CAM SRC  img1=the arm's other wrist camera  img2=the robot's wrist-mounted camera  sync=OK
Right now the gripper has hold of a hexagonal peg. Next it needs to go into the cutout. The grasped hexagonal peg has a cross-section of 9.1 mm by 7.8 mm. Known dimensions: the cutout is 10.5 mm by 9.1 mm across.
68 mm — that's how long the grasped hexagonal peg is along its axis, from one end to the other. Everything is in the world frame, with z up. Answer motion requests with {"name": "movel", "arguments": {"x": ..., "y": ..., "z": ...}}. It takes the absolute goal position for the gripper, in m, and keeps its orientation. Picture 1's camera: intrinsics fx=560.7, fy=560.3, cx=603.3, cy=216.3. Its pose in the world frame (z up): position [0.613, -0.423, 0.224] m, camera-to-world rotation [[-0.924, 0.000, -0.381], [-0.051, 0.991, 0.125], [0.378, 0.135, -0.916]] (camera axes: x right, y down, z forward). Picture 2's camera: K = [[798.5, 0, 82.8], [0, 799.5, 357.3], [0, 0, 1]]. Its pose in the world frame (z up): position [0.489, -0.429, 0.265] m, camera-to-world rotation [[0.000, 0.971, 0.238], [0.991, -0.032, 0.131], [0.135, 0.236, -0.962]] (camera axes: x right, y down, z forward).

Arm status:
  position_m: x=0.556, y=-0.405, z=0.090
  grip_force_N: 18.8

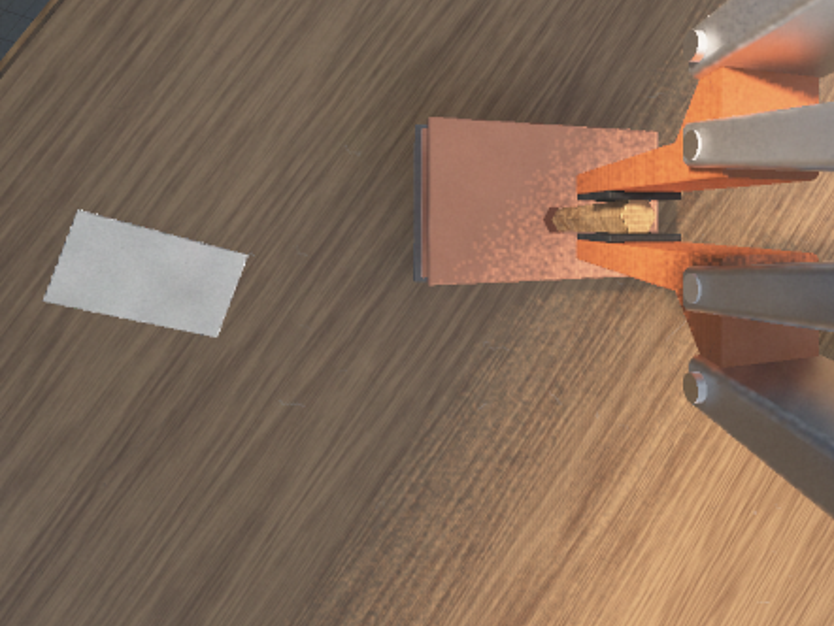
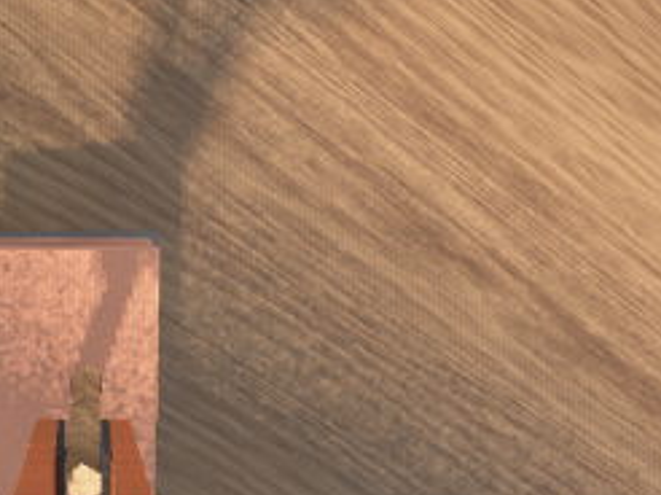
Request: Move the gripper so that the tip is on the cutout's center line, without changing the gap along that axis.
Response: {"name": "movel", "arguments": {"x": 0.558, "y": -0.405, "z": 0.090}}
